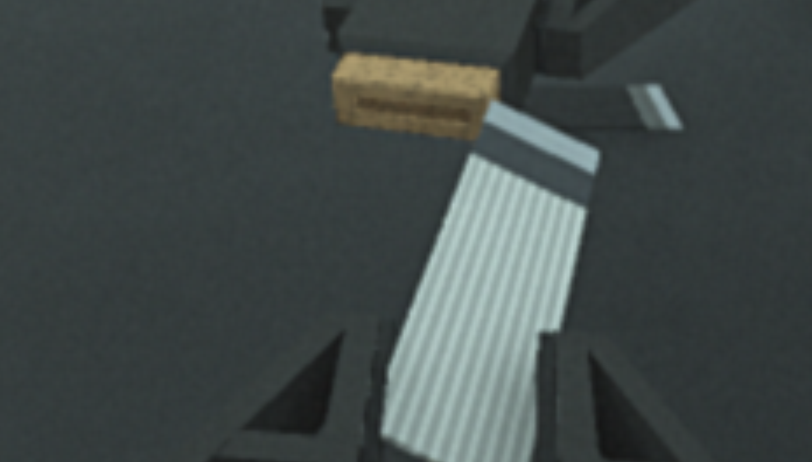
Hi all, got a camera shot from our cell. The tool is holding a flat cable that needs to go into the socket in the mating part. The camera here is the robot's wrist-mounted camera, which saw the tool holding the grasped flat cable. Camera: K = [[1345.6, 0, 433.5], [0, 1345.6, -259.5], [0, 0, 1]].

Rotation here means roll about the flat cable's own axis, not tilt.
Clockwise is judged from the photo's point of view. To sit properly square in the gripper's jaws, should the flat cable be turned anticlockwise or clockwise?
Anticlockwise

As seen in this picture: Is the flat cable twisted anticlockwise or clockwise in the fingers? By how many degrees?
Clockwise, 19°

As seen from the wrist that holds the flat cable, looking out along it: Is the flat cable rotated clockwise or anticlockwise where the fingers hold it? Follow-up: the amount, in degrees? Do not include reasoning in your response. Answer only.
Clockwise, 19°

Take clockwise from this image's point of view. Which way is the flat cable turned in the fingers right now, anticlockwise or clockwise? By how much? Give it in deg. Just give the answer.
Clockwise, 19°
